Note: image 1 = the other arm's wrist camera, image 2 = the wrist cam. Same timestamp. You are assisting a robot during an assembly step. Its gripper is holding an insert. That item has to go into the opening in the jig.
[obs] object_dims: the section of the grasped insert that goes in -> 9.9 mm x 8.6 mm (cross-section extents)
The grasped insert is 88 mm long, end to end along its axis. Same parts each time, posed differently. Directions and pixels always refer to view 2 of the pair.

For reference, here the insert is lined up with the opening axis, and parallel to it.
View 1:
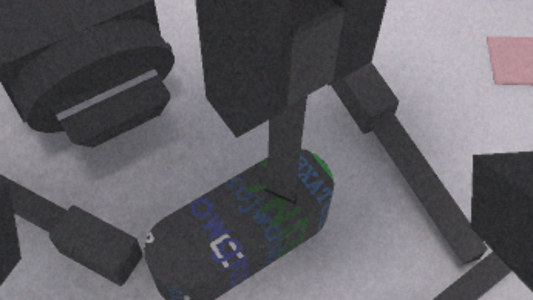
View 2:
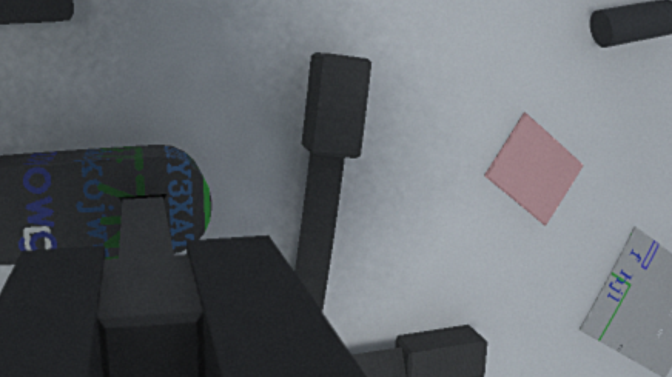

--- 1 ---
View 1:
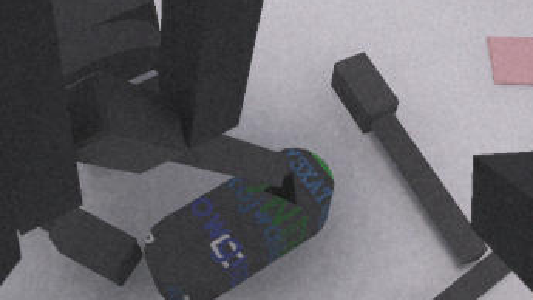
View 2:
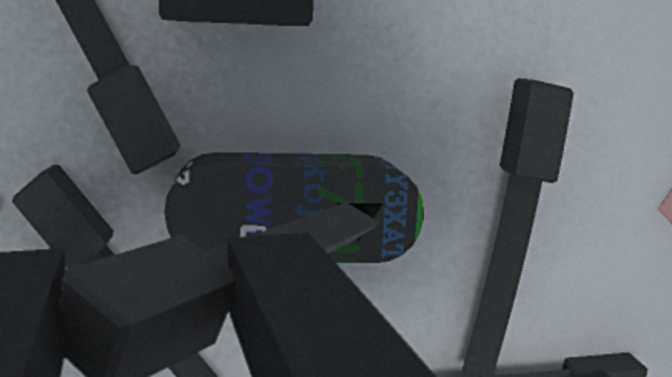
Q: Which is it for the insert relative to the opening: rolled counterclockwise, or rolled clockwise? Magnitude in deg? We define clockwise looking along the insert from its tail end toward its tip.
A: Clockwise, 22.2°
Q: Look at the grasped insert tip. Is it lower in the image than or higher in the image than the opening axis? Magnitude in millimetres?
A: Higher, 1.4 mm
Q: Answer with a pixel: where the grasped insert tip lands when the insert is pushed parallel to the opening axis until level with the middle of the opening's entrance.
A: (351, 210)

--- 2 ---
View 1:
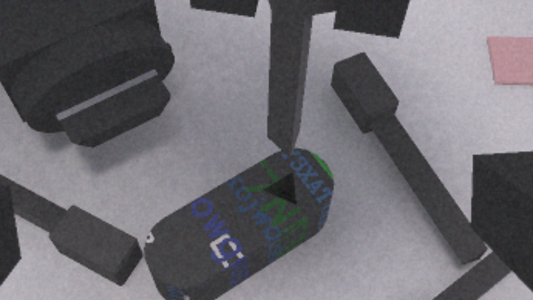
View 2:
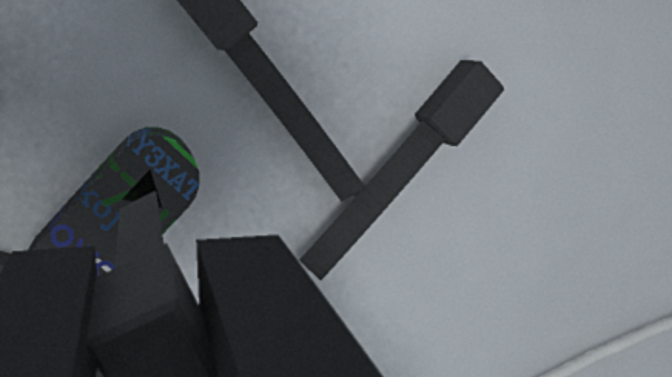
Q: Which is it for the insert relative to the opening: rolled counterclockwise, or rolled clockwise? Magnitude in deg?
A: Clockwise, 20.7°
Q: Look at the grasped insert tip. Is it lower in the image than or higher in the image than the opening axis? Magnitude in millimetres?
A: Higher, 1.3 mm
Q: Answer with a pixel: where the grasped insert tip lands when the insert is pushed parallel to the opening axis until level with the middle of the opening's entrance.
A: (141, 187)

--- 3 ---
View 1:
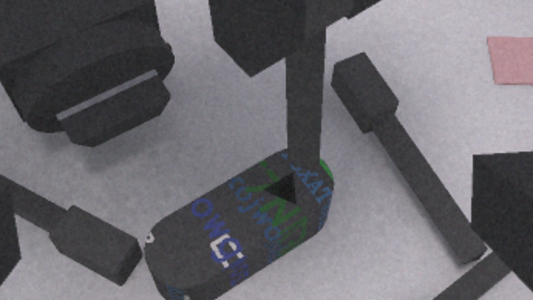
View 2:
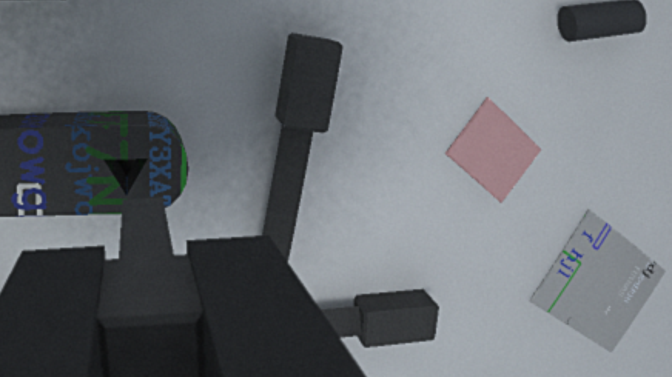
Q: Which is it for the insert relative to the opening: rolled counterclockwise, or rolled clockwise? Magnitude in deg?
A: Counterclockwise, 2.5°
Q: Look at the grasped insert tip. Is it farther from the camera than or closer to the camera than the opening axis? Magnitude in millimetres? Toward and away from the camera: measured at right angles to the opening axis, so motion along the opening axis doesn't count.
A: Farther, 4.3 mm
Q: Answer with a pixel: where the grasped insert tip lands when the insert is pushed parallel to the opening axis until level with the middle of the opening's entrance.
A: (141, 186)

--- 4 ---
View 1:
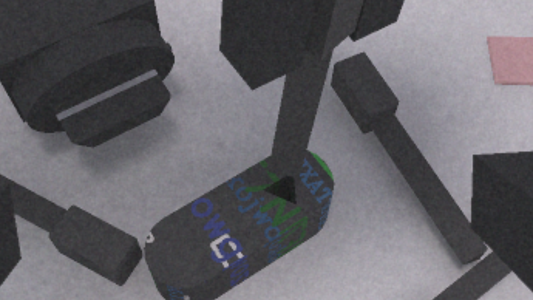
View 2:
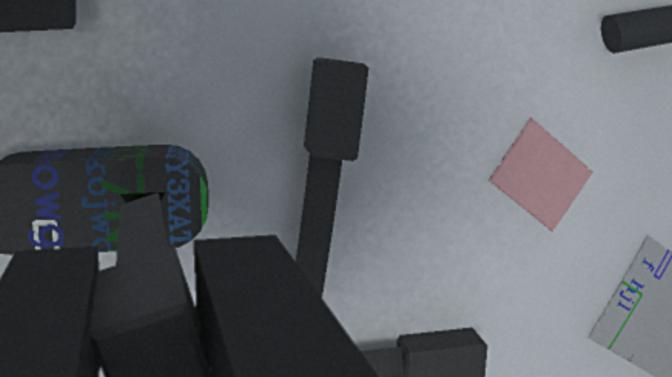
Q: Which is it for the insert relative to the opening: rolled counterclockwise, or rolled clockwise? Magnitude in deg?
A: Counterclockwise, 15.1°
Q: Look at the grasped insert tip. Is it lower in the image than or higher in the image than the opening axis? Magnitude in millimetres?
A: Higher, 1.7 mm
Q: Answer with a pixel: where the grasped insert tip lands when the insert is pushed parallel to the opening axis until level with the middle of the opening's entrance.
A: (146, 199)

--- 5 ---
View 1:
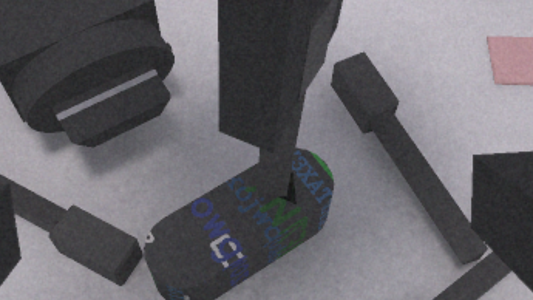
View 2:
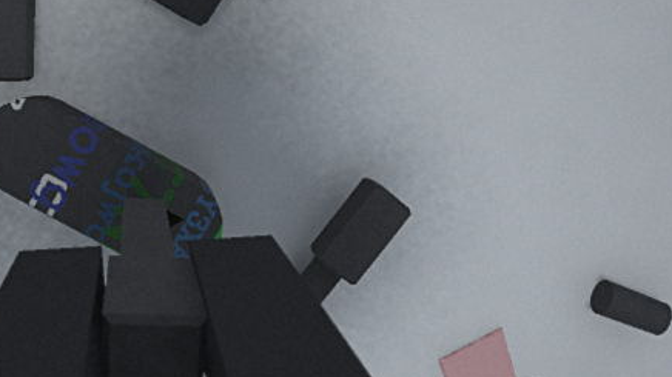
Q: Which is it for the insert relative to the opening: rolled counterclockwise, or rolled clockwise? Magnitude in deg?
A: Counterclockwise, 26.5°
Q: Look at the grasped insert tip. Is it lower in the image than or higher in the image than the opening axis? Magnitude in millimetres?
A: Higher, 3.3 mm
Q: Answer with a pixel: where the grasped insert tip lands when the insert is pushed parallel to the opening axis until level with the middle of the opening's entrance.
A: (143, 207)
